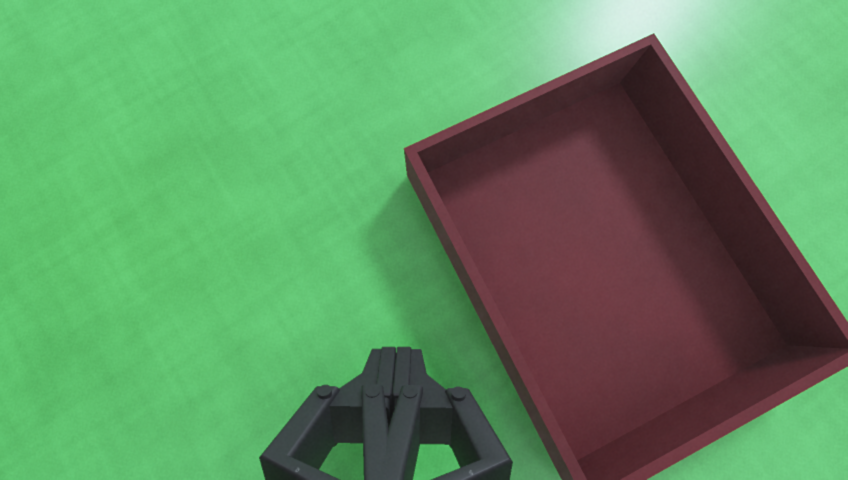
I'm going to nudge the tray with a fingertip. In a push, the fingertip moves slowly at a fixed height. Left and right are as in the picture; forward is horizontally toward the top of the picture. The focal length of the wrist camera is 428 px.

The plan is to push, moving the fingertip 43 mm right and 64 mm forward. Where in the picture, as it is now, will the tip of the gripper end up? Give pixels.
(507, 198)

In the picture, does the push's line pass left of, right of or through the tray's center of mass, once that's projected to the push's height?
Left of it

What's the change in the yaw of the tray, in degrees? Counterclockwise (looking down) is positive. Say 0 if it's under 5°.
-15
